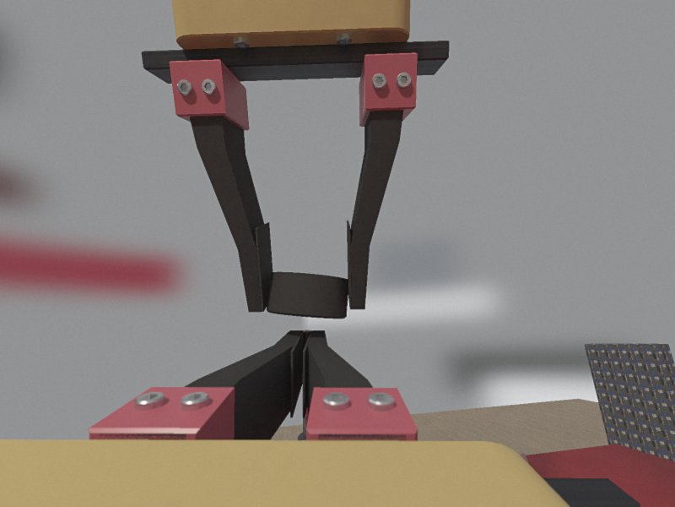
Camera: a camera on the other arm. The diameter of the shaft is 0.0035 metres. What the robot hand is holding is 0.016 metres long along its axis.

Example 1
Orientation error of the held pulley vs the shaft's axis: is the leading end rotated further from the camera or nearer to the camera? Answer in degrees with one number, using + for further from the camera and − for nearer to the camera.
-9

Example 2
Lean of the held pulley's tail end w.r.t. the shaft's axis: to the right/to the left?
right

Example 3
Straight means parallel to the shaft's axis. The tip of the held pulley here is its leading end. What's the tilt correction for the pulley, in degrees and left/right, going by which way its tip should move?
5° right

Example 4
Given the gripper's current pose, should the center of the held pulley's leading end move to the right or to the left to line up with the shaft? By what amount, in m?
0.0001 m right

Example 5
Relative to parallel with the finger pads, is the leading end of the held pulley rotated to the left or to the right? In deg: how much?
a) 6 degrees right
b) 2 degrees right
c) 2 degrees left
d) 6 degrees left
d

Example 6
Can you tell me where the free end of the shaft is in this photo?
(307, 330)

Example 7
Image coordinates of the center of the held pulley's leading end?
(306, 315)

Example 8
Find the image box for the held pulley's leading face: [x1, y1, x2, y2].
[266, 311, 346, 319]

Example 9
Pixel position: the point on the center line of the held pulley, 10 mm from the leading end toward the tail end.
(309, 291)

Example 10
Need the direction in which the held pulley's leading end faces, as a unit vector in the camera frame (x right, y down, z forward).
[-0.08, 0.99, -0.14]

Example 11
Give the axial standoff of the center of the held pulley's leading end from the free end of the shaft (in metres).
0.0071

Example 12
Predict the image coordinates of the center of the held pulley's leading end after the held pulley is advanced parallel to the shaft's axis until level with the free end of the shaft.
(306, 331)
